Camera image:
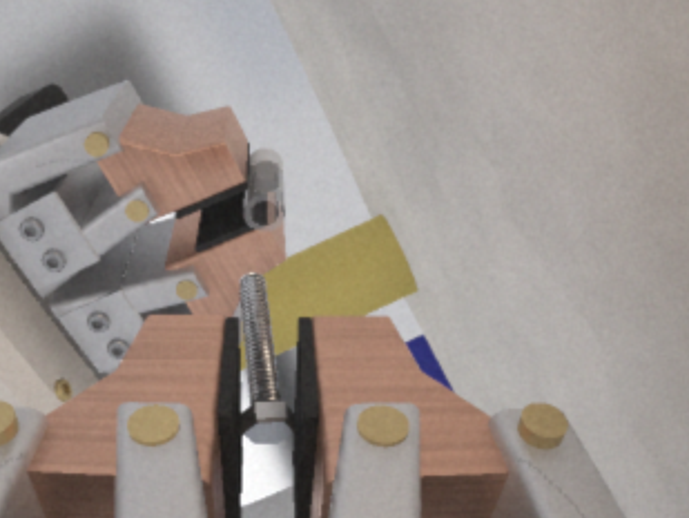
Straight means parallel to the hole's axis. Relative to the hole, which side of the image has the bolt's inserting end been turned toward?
Left
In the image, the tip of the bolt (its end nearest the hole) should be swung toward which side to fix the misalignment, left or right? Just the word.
right
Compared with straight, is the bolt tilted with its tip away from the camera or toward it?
It's tilted with its tip toward the camera.
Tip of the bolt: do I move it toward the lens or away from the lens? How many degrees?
Away from the lens, 14.6°
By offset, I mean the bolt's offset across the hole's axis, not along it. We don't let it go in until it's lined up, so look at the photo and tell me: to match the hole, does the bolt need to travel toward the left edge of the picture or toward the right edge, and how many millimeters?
Toward the right edge, 1.7 mm
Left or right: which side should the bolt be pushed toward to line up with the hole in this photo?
right
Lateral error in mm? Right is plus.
-1.7 mm
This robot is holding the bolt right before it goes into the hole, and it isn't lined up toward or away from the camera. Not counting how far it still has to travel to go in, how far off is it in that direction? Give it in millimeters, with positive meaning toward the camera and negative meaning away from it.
+2.8 mm
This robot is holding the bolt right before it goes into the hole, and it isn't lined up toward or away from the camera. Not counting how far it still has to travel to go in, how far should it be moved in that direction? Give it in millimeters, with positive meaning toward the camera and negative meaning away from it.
-2.8 mm
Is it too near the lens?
Yes
